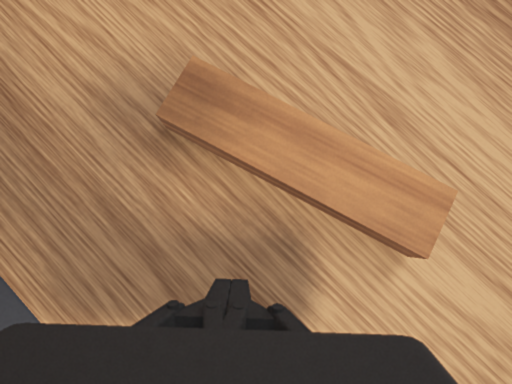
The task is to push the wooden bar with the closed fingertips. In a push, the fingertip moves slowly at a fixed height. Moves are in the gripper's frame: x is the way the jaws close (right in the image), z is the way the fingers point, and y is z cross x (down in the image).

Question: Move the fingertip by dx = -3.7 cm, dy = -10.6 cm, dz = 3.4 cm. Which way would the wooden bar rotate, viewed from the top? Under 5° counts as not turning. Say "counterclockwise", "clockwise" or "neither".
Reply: clockwise
